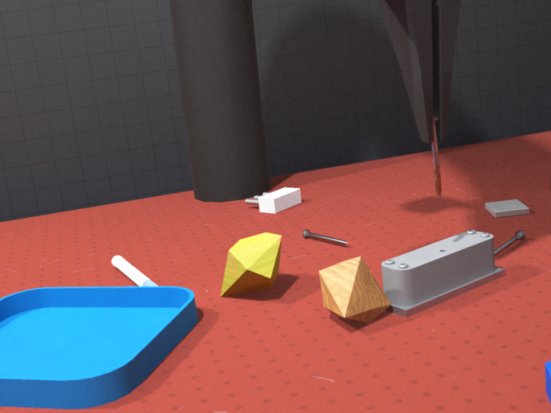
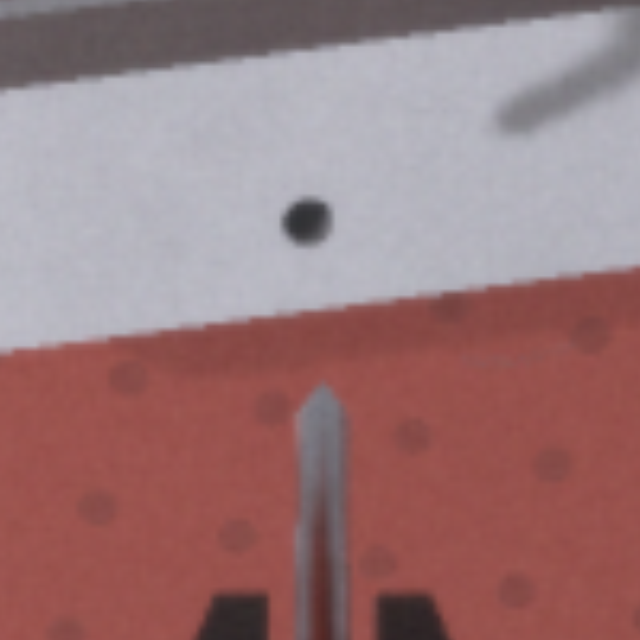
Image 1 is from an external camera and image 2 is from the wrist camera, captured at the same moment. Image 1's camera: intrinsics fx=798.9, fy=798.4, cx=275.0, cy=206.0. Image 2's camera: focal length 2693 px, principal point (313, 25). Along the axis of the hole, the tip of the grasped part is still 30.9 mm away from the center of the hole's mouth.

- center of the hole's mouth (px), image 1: (443, 250)
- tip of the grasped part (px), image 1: (439, 198)
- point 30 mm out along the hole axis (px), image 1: (440, 200)
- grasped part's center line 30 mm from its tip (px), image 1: (434, 147)
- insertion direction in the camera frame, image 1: [0.11, 0.96, 0.24]
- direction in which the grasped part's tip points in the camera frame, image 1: [0.15, 0.95, 0.29]
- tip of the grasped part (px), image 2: (322, 386)
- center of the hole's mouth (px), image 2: (309, 223)
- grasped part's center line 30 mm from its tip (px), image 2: (322, 611)
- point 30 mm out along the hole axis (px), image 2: (330, 376)
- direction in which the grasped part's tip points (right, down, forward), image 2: [0.00, -0.31, 0.95]
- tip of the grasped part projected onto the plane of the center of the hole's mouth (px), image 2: (302, 227)
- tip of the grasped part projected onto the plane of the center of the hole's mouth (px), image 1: (443, 250)
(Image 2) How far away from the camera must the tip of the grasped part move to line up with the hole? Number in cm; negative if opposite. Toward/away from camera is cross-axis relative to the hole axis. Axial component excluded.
-0.03
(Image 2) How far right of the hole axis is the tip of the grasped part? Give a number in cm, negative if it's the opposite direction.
-0.06
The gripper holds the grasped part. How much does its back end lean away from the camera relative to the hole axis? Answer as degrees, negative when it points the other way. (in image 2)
1
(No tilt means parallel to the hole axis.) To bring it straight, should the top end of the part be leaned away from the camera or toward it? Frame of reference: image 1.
Lean it 3 degrees away from the camera.
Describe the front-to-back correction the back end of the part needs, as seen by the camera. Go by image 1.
Leaning away from the camera
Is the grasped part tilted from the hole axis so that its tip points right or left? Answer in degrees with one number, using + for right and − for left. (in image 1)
1
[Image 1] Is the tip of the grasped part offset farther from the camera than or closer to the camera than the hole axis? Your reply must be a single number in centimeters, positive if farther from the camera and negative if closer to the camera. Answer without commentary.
-0.06
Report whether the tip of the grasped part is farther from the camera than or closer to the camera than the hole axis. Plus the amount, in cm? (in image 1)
closer, 0.06 cm
